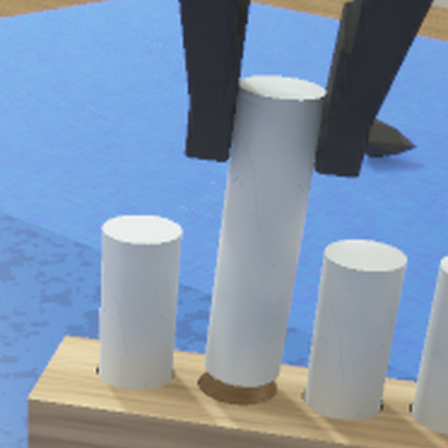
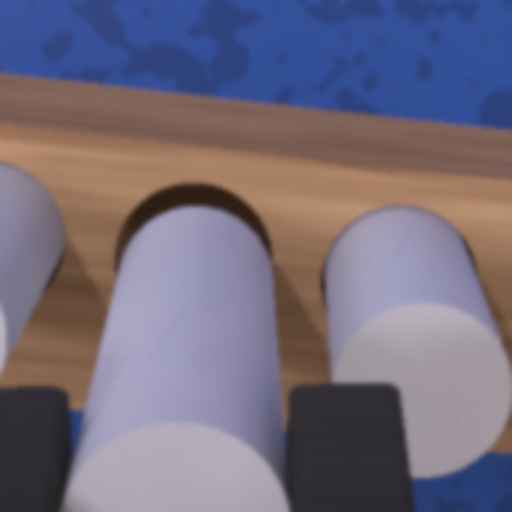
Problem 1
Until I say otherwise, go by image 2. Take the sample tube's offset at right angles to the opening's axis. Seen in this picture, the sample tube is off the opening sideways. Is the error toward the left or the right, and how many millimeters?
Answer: Toward the right, 1 mm
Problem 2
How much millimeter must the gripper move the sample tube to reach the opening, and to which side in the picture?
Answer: 1 mm to the left
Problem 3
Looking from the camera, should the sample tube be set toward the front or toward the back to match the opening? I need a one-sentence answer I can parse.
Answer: It should be set toward the front.
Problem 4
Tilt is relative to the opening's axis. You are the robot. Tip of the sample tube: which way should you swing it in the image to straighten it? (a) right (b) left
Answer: a
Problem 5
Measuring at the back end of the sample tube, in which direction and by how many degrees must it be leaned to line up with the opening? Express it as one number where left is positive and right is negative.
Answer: +2.1°
